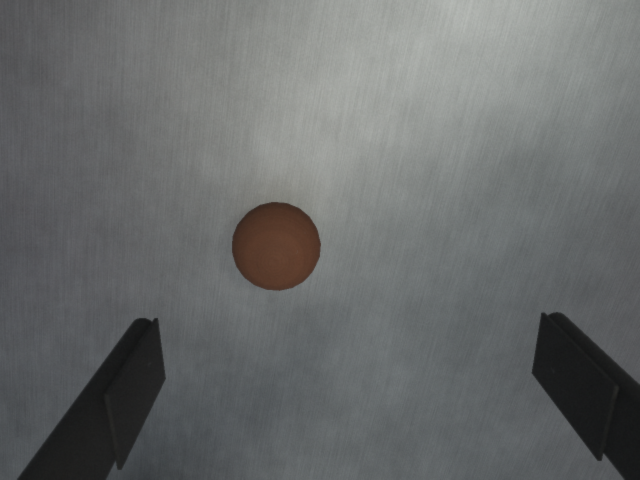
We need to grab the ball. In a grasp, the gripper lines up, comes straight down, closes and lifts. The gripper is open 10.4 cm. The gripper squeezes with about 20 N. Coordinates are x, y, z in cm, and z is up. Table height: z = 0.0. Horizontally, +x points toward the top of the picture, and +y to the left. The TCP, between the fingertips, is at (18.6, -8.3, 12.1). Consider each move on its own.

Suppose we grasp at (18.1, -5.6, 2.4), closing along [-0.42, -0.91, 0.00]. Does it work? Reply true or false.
true

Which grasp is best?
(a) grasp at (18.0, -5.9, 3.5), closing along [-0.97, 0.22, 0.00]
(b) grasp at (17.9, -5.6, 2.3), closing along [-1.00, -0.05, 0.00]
(b)

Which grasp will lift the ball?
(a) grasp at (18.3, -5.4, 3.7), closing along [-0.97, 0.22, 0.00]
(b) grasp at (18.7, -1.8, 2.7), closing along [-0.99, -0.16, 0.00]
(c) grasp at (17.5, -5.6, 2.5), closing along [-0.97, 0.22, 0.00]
(c)

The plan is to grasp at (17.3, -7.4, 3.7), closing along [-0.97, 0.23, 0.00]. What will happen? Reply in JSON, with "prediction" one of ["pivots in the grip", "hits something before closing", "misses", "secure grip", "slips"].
{"prediction": "slips"}

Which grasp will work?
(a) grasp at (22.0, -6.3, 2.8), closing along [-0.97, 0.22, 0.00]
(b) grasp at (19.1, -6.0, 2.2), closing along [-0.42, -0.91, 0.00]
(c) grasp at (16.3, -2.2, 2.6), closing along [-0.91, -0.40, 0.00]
(b)

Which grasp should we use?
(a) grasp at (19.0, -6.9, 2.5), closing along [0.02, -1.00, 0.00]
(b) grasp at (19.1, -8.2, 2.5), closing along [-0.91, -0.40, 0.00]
(a)
